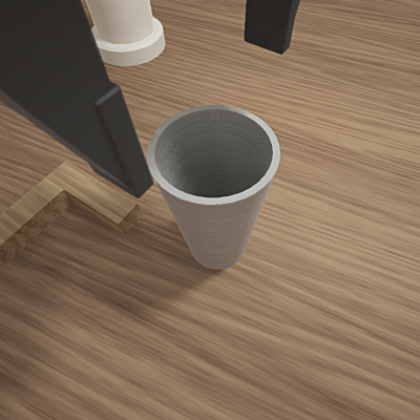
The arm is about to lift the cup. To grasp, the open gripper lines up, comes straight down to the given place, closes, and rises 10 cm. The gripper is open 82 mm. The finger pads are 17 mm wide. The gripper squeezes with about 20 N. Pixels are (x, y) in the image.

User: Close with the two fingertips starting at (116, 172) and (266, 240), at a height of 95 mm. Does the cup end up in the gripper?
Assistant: No
